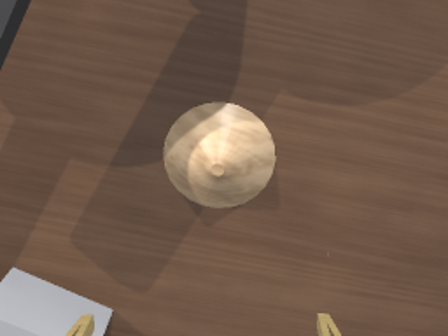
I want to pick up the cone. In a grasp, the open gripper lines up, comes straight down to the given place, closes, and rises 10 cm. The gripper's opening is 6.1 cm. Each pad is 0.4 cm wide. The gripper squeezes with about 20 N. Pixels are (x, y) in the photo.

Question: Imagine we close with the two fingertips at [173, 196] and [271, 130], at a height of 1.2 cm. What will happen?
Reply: It slips out of the fingers as they lift.
